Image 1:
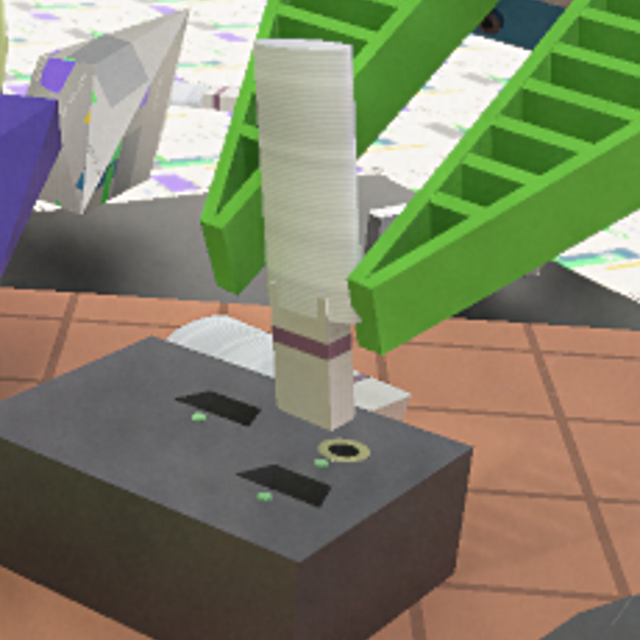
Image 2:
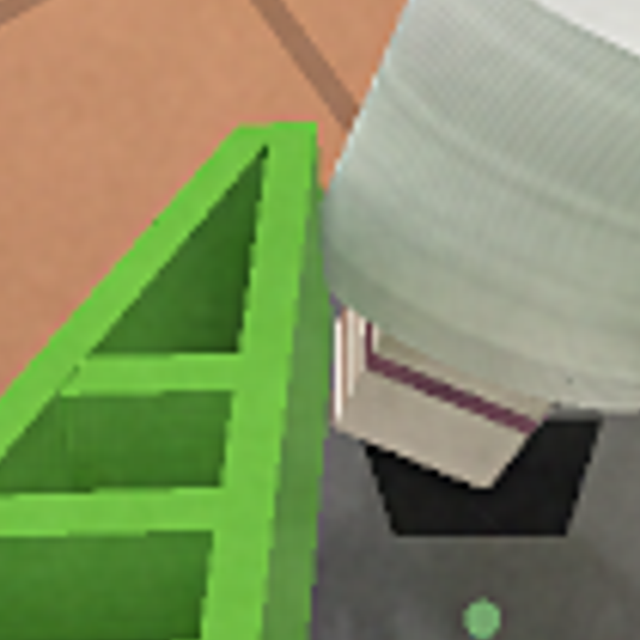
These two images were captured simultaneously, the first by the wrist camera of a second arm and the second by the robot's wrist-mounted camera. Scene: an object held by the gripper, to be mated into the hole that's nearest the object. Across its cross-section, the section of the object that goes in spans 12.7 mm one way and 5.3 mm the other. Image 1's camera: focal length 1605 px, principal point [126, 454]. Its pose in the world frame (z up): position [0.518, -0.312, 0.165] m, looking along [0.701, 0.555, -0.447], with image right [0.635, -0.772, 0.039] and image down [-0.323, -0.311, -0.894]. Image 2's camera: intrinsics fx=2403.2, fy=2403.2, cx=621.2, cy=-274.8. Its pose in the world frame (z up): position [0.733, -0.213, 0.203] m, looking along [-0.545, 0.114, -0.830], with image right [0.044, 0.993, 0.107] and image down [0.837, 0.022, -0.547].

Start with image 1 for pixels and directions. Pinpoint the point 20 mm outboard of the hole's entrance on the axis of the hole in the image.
[301, 353]
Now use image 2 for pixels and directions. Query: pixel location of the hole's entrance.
[480, 476]
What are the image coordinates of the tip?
[424, 415]
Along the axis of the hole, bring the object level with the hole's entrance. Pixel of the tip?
[416, 477]
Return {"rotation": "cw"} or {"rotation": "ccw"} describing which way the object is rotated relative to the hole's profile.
{"rotation": "cw"}
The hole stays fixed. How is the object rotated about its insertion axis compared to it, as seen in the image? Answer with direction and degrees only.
clockwise 20 degrees
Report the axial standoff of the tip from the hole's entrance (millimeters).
11.9 mm
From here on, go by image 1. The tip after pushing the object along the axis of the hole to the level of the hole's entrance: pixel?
[311, 491]
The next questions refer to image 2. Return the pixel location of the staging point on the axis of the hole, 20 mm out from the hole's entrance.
[503, 366]
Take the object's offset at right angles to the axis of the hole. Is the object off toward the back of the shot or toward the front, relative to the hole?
Toward the front
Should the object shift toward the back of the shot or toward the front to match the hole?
Toward the back
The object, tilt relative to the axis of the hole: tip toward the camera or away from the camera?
Toward
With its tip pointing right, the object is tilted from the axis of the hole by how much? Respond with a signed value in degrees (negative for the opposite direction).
-9
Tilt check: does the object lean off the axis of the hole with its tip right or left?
Left
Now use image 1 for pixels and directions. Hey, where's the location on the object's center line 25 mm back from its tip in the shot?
[310, 238]
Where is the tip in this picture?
[319, 415]
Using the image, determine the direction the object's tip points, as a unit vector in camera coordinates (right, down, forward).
[0.09, 0.93, 0.36]
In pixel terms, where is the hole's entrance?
[289, 482]
